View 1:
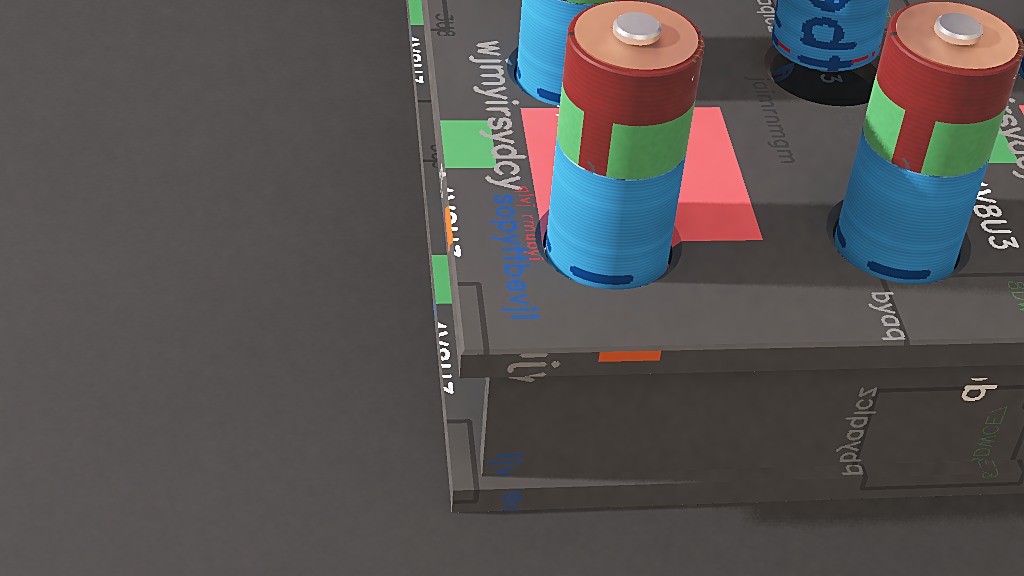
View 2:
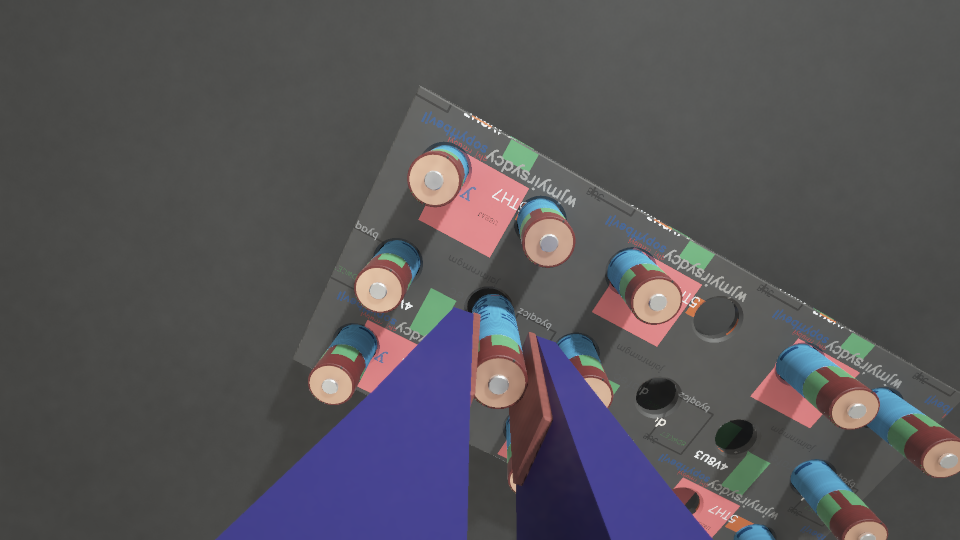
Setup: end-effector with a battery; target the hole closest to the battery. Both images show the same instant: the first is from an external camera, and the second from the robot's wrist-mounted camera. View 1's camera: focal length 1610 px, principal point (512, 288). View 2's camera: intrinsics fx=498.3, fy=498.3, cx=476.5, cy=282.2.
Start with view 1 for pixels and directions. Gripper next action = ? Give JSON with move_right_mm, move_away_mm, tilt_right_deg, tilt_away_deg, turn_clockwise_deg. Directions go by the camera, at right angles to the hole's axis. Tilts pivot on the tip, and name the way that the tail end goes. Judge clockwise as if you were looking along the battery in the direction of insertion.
{"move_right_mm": 1.0, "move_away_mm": -1.2, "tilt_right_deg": 3, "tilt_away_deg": 1, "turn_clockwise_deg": 0}
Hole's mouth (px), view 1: (827, 69)
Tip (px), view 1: (825, 43)
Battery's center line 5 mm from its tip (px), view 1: (830, 10)
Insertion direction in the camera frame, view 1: [-0.06, 0.74, 0.67]
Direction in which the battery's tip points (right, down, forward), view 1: [-0.01, 0.75, 0.66]
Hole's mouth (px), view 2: (488, 309)
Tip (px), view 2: (493, 314)
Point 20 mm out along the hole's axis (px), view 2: (487, 333)
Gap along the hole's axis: 3.1 mm
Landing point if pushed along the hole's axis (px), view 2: (493, 310)
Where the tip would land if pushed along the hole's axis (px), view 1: (821, 62)
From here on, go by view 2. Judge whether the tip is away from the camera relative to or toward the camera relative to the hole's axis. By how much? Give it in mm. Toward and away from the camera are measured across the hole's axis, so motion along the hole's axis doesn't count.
Away, 0.2 mm
